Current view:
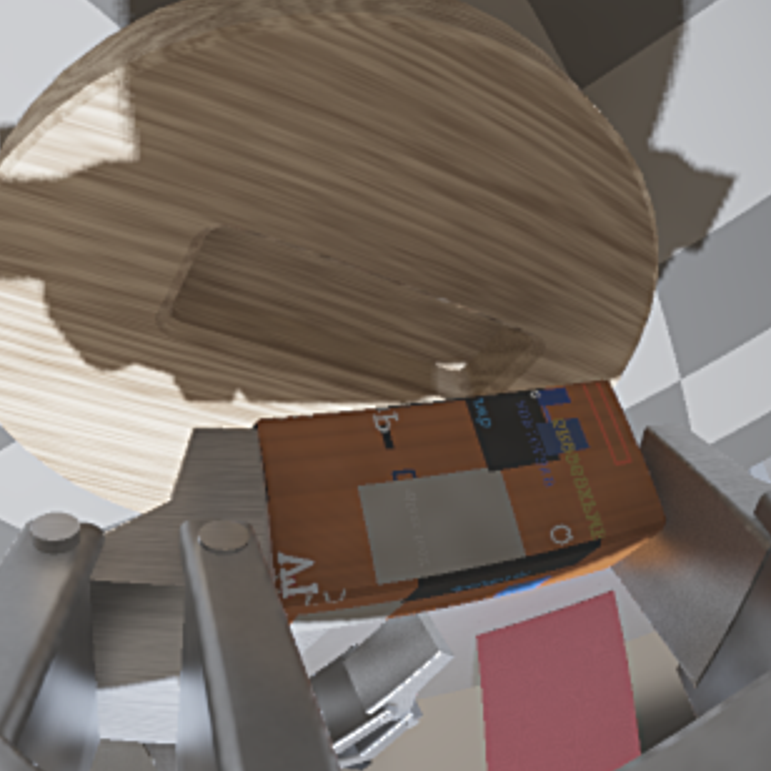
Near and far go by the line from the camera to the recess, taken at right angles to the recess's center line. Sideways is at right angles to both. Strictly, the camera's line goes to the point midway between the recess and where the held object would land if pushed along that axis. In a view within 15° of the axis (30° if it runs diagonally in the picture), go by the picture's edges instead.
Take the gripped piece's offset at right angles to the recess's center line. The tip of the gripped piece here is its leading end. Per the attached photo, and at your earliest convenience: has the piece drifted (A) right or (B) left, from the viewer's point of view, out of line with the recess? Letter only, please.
A

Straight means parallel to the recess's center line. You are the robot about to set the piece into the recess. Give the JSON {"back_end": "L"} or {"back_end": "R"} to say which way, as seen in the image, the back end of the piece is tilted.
{"back_end": "R"}

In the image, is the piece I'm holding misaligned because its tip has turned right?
No

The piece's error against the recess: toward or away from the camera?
Away

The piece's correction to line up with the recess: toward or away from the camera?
Toward

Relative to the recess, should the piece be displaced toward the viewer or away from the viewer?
Toward the viewer

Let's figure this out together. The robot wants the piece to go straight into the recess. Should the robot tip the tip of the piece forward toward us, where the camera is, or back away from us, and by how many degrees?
Back away from us, 7 degrees.

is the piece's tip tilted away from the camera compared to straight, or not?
no

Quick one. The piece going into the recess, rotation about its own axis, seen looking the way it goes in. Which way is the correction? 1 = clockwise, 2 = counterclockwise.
1

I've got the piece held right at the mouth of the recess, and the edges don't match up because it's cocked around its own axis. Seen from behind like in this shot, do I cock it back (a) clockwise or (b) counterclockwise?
a

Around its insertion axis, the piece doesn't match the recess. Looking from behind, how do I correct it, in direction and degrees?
Clockwise by 21°
